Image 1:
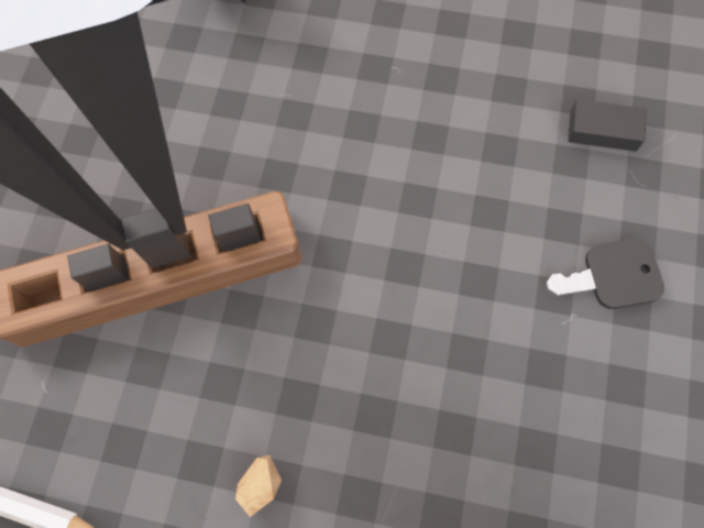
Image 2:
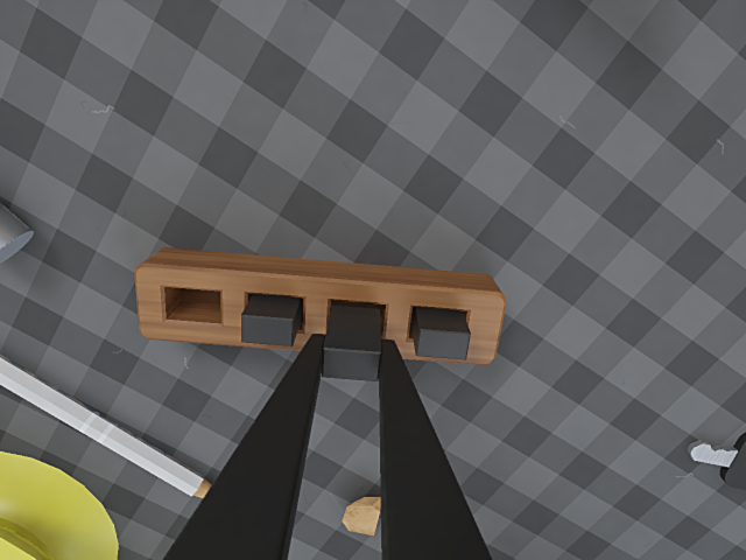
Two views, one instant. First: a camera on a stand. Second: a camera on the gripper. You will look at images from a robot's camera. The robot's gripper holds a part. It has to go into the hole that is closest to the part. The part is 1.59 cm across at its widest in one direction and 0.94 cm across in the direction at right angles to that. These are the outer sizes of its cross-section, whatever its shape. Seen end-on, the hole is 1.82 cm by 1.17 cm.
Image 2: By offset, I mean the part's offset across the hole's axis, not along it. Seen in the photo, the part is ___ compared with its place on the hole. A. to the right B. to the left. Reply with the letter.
B
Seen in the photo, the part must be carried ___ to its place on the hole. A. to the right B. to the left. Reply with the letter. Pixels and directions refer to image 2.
A
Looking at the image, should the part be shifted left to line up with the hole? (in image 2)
No
